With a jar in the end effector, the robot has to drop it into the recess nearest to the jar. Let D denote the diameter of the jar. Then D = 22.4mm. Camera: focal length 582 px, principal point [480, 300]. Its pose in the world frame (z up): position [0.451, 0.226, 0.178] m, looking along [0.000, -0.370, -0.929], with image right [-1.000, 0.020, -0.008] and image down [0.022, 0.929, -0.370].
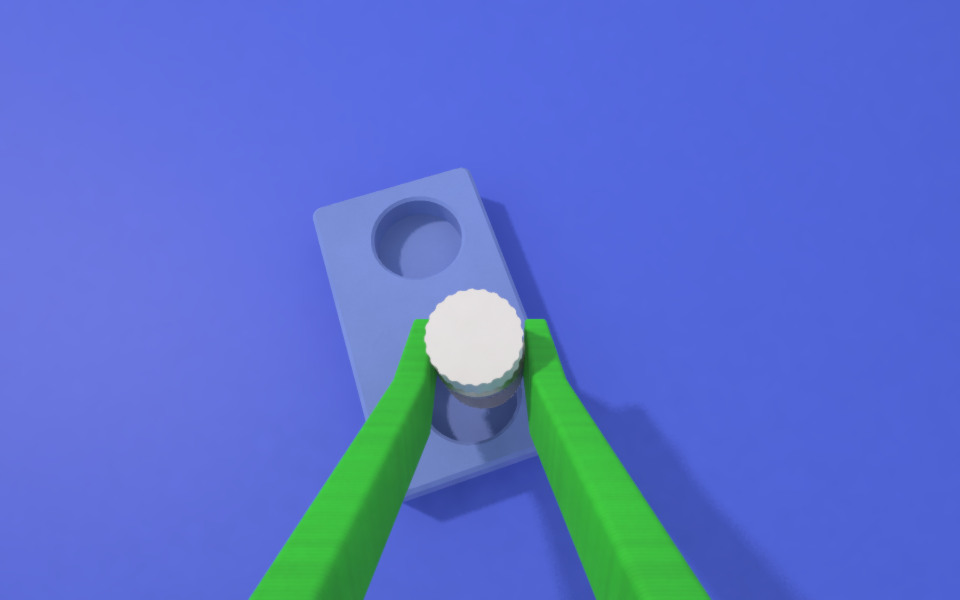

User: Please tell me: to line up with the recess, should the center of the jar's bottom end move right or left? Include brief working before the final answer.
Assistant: Lower end at [483, 369], recess at [469, 391]
Gap along the axis ≈ 3.4 mm
Pushed straight in, it lands at [483, 372]
Its miss has a component of 14.0 px right
Scale that way ≈ 3.52 px/mm
Offset = 14.0 / 3.52 = 4.0 mm
Final answer: Left
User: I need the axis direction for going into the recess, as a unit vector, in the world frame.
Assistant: [0.00, 0.00, -1.00]
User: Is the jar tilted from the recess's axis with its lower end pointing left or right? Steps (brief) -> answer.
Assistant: Lower end at [483, 369]
30 mm back along its center line: [476, 346]
If it were straight, that would be at [483, 335]
The difference has a component of 6.5 px left
At about 4.31 px/mm, that's 6.5 / 4.31 = 1.5 mm
Its top leans asin(1.5 / 30) = 3° that way, so its lower end points right
Final answer: Right
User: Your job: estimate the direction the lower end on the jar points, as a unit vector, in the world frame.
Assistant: [-0.05, -0.08, -1.00]
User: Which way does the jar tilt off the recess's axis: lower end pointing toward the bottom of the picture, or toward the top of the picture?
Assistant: Up
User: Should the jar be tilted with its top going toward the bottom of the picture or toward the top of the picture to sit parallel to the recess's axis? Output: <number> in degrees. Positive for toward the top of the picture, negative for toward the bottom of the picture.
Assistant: 5
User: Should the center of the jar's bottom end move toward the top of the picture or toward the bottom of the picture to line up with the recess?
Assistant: Down
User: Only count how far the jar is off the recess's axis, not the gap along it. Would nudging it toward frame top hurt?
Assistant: Yes
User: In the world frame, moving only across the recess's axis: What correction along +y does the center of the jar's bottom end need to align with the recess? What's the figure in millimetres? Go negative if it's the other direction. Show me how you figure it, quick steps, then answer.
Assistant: Move right ≈ -4.0 mm, along [-1.00, 0.02, 0.00]
Move toward the bottom of the picture ≈ 5.6 mm, along [0.02, 1.00, 0.00]
y: -4.0 × 0.02 + 5.6 × 1.0 = 5.5 mm
Final answer: 5.5
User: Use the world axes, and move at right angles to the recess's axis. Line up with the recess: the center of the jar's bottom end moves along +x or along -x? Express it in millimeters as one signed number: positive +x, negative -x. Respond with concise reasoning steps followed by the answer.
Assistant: Move right ≈ -4.0 mm, along [-1.00, 0.02, 0.00]
Move toward the bottom of the picture ≈ 5.6 mm, along [0.02, 1.00, 0.00]
x: -4.0 × -1.0 + 5.6 × 0.02 = 4.1 mm
Final answer: 4.1
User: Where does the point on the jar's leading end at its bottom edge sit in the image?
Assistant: [483, 402]
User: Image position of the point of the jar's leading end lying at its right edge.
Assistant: [516, 369]
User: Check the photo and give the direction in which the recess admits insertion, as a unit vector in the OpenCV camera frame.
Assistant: [0.01, 0.37, 0.93]
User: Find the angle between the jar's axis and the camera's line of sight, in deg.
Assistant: 11°
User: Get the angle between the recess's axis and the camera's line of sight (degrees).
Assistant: 13°
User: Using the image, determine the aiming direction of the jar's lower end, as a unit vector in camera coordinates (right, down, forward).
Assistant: [0.06, 0.29, 0.96]
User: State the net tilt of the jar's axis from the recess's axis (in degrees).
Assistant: 6°
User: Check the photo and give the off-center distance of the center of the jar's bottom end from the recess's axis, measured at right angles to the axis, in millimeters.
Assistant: 6.9 mm
